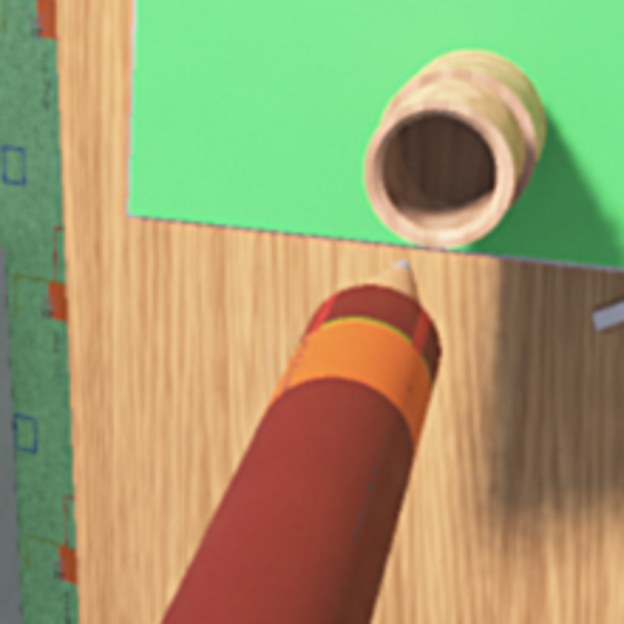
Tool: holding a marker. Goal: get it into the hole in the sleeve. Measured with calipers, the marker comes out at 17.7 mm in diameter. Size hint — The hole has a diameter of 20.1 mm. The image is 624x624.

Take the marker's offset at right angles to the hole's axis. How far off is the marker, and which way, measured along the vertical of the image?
5.8 mm toward the bottom
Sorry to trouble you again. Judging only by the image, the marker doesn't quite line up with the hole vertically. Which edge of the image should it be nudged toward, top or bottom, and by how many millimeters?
Top, 5.8 mm
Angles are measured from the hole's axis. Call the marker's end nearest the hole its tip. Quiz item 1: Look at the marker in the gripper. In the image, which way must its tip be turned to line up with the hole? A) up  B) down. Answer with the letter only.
B
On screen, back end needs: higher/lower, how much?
Higher, 5°
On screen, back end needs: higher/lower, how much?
Higher, 5°
